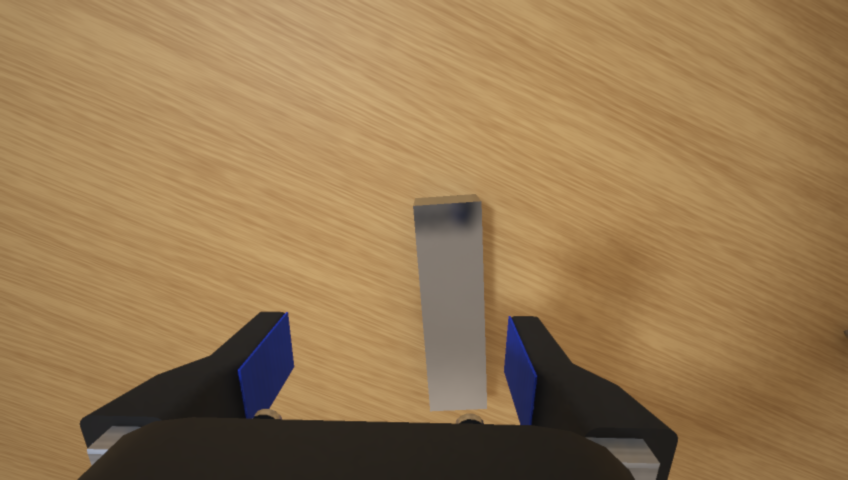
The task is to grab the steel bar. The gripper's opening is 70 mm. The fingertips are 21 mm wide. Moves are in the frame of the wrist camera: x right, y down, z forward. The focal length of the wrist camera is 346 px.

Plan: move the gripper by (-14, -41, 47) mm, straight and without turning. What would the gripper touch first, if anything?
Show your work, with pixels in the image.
Path of the gripper's tip: (398, 342) to (374, 222)
Height above the table: 118 mm to 62 mm
Nothing is in the way.
Answer: Nothing
